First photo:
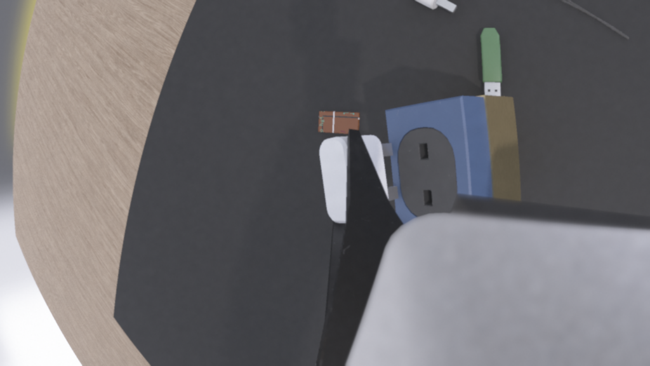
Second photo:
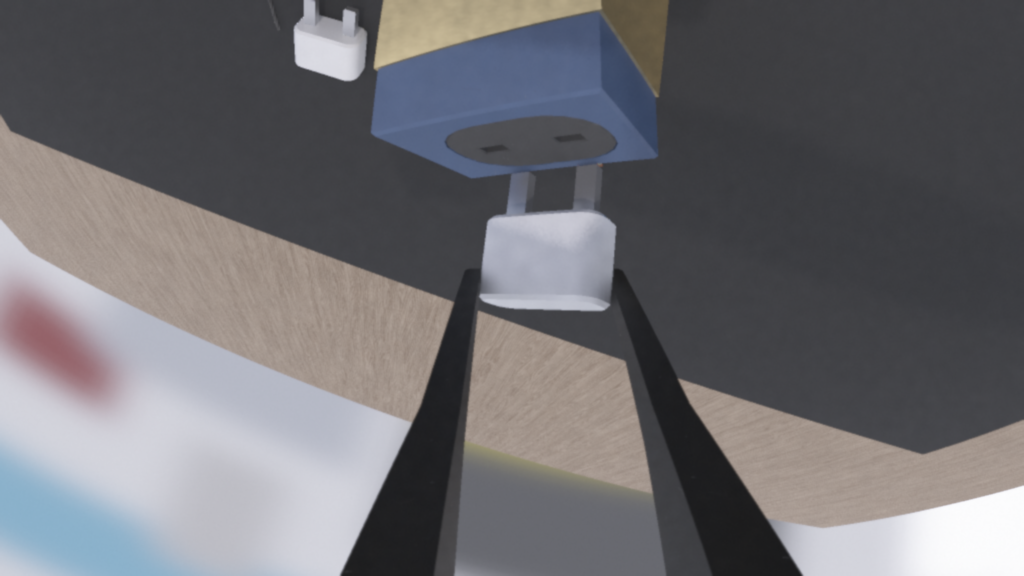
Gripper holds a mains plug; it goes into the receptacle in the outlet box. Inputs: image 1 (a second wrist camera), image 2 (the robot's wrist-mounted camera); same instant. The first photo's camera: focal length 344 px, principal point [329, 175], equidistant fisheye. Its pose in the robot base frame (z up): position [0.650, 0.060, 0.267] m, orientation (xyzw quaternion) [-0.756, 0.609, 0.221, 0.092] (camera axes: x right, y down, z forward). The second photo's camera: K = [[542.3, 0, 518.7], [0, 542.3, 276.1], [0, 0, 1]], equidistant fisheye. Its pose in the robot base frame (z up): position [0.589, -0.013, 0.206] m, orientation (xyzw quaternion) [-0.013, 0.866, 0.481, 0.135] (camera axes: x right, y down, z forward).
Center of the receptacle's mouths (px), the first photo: [425, 174]
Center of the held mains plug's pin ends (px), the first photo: [392, 170]
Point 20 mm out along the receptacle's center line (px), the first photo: [396, 181]
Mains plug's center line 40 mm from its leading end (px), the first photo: [335, 181]
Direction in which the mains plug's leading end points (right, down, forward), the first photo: [0.74, -0.12, 0.66]
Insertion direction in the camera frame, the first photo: [0.82, -0.14, 0.55]
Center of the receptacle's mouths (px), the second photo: [530, 144]
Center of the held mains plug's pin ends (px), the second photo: [555, 170]
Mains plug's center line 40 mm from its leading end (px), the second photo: [542, 303]
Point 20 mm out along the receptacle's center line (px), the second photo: [528, 219]
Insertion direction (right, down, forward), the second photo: [0.03, -1.00, 0.09]
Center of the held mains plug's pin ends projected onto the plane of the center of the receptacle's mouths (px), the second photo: [555, 166]
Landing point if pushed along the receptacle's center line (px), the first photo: [394, 170]

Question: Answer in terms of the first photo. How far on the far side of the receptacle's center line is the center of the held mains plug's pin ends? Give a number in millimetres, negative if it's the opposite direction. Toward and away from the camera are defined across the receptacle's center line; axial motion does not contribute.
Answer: 20

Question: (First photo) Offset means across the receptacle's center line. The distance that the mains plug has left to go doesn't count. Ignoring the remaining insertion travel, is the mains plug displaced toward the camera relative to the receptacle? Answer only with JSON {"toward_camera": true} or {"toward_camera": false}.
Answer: {"toward_camera": false}

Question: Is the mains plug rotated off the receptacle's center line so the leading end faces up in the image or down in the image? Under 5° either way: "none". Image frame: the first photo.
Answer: none

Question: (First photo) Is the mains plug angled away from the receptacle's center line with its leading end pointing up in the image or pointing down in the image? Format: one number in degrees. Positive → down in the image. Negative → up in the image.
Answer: 0.4

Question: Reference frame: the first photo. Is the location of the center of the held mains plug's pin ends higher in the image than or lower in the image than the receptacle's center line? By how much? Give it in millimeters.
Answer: Higher, 5 mm

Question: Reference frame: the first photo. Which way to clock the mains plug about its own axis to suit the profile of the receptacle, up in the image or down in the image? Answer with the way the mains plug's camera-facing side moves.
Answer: Down

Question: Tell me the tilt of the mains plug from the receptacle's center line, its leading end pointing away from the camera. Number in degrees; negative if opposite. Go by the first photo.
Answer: 7.6

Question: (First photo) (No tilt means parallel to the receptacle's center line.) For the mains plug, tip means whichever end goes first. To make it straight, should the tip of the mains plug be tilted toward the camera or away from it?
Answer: The tip should be tilted 7.6° toward the camera.

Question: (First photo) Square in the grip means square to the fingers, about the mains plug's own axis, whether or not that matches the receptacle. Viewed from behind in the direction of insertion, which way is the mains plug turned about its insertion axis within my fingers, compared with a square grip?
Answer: Anticlockwise

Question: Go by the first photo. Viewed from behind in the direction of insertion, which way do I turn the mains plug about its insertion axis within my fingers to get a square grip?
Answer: Clockwise
